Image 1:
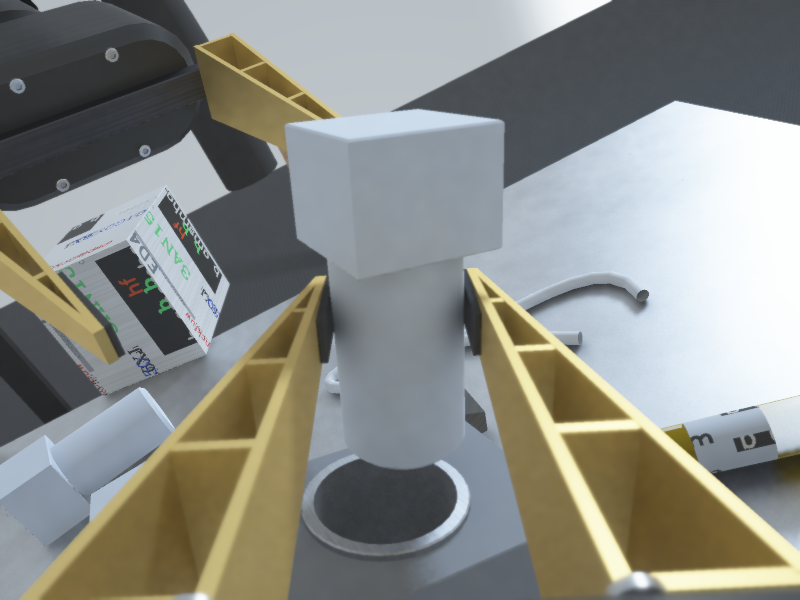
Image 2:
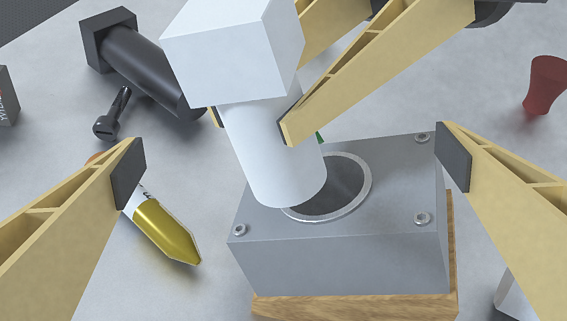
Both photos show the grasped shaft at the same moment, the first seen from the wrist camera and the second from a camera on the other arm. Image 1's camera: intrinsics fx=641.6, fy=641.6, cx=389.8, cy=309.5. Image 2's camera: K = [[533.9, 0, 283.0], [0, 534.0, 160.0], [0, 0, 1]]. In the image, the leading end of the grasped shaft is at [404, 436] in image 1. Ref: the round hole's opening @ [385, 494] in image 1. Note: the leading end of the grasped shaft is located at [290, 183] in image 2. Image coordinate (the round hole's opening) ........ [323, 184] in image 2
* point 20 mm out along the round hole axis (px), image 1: [381, 425]
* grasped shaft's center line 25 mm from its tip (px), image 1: [400, 352]
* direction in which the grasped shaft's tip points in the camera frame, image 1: [0.05, 0.92, 0.39]
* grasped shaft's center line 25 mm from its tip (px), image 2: [273, 136]
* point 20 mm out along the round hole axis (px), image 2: [310, 149]
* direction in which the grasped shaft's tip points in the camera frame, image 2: [0.28, 0.76, 0.59]
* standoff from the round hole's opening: 9 mm
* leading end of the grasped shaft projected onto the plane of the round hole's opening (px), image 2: [297, 199]
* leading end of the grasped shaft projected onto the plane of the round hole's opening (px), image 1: [406, 466]

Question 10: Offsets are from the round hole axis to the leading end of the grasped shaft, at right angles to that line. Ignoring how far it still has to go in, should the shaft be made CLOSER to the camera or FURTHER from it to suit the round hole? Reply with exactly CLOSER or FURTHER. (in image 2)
FURTHER

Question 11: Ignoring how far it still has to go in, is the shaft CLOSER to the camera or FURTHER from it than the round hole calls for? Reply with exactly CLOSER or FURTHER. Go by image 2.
CLOSER

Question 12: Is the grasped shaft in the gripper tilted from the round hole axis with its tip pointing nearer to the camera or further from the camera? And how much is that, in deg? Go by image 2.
nearer, 1.4°

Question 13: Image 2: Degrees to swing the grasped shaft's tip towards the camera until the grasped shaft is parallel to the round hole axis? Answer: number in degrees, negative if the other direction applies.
-1.4

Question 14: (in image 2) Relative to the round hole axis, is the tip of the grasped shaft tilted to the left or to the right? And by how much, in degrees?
left, 2.0°

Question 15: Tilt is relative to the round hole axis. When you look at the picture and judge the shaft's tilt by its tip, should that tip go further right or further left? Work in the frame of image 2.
The tip should go further right.

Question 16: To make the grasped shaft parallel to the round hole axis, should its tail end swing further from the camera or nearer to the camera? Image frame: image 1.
further

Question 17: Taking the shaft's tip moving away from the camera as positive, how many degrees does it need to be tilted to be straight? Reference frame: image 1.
-2.4°
